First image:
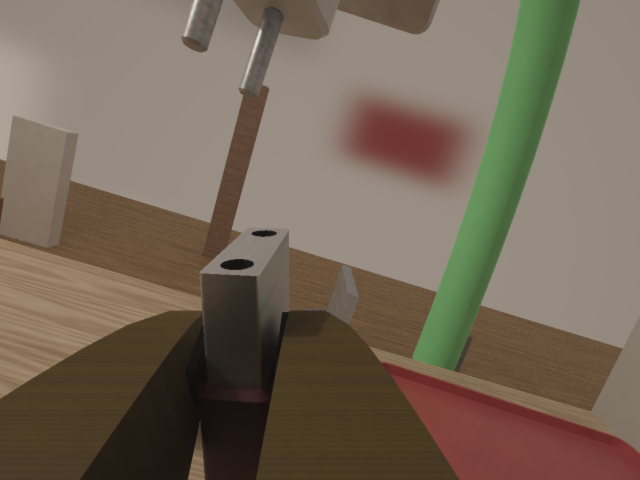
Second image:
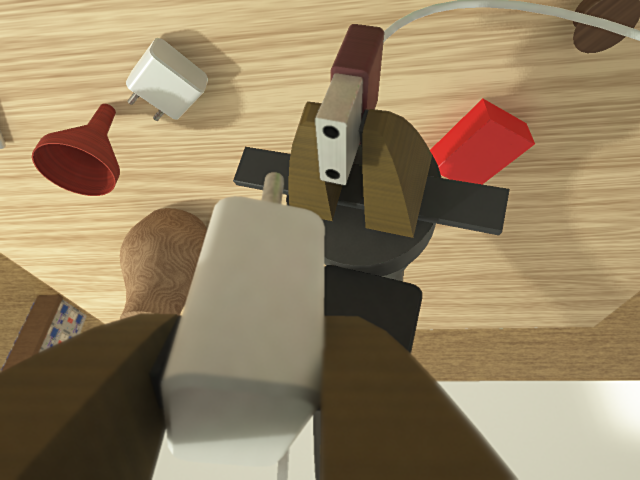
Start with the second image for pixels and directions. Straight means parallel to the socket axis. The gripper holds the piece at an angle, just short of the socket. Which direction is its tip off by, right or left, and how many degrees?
Left, 11 degrees
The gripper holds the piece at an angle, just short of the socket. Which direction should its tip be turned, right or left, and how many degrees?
Right, 11 degrees
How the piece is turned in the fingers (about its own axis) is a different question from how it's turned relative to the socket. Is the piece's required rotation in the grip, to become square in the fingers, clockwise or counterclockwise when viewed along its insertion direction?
Counterclockwise
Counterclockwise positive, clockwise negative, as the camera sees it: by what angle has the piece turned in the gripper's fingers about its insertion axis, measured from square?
-14°
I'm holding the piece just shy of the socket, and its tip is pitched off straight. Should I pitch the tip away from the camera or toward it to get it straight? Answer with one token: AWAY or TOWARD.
TOWARD
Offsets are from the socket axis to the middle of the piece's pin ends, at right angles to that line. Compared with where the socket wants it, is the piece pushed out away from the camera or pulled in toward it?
Pulled in
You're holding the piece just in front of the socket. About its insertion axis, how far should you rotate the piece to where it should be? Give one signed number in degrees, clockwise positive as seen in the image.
-16°
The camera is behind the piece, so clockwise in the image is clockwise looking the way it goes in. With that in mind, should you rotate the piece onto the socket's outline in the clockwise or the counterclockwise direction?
Rotate it in the counterclockwise direction.
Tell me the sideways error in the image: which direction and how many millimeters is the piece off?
Left, 11 mm
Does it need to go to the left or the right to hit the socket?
right
